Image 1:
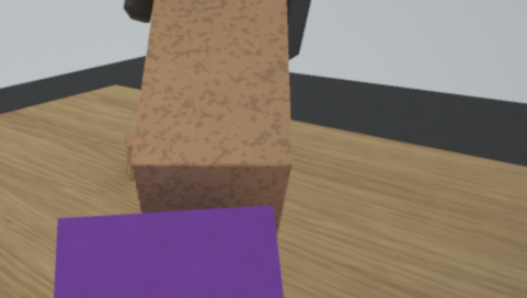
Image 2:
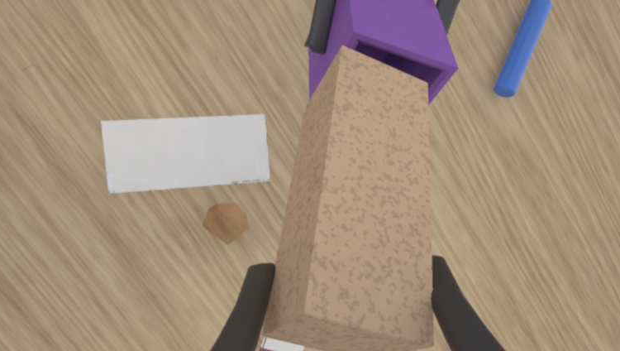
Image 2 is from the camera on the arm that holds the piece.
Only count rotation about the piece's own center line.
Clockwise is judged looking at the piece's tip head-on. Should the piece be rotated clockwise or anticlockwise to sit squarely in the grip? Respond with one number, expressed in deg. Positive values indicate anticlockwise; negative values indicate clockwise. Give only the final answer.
-28.1
